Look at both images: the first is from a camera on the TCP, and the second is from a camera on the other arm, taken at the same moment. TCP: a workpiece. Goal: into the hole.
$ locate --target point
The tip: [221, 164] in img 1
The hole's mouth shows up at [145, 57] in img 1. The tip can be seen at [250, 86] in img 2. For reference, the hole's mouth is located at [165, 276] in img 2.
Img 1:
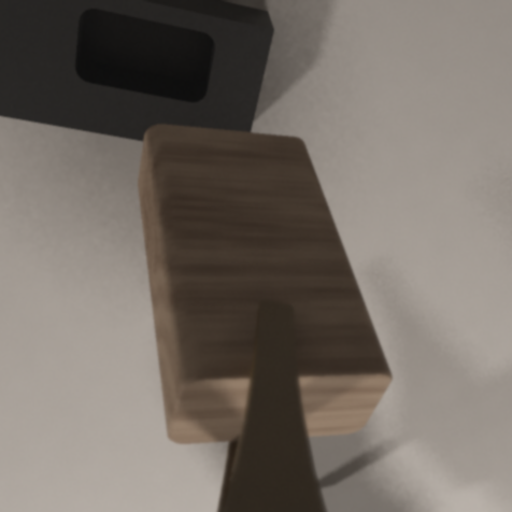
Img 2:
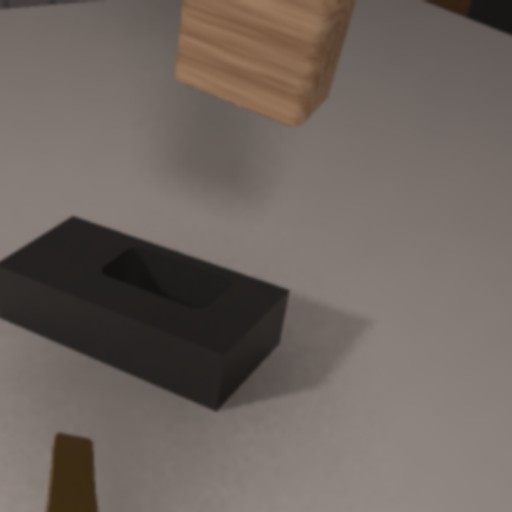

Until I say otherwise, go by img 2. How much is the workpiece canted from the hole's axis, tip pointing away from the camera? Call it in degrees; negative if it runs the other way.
14
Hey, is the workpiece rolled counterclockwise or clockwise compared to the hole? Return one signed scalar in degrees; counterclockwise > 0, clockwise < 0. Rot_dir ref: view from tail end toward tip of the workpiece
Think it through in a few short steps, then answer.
Across its tip, its midline runs from [190, 62] to [313, 111]
Matched to the hole, that would run from [191, 61] to [313, 111]
So it's rolled about 1° counterclockwise
Answer: 1
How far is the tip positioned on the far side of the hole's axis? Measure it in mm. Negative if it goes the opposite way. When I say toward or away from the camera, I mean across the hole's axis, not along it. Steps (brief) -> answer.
Img 2: tip at [250, 86], hole at [165, 276]
Img 1: tip at [221, 164], hole at [145, 57]
Let g be the gap along the axis, d the offset away from img 2's camera, and s the offset to the right in img 2
s ≈ 19.5 mm
In img 2 it looks 52.2 mm out along the axis: 0.86 g + 0.51 d - 0.02 s = 52.2
In img 1 it looks 20.7 mm out along the axis: 0.32 g - 0.84 d - 0.45 s = 20.7
Solving: g = 66.9 mm, d = -9.6 mm
Answer: -9.6
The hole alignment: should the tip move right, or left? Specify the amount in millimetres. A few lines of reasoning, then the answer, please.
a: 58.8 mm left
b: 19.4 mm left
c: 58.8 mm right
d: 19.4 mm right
Tip at [250, 86], hole at [165, 276]
Gap along the axis ≈ 67.0 mm
Pushed straight in, it lands at [223, 296]
Its miss has a component of 58.9 px right
Scale that way ≈ 3.03 px/mm
Offset = 58.9 / 3.03 = 19.4 mm
Answer: b
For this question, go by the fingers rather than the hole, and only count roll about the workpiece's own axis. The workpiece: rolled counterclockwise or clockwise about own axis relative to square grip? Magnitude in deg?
counterclockwise, 1°
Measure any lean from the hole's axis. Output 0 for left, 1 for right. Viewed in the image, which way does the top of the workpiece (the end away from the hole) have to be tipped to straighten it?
0
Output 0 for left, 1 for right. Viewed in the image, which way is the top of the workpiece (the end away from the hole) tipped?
1
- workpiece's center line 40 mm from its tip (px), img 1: [251, 285]
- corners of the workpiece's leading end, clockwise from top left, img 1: [148, 123], [305, 138], [285, 199], [138, 190]
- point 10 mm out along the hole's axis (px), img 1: [143, 68]
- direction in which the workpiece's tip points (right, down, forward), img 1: [-0.22, -0.72, 0.65]
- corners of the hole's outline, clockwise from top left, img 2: [96, 271], [133, 244], [236, 280], [202, 311]
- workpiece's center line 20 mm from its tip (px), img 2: [265, 13]
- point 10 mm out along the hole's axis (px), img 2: [167, 249]
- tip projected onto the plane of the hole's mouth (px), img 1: [214, 71]
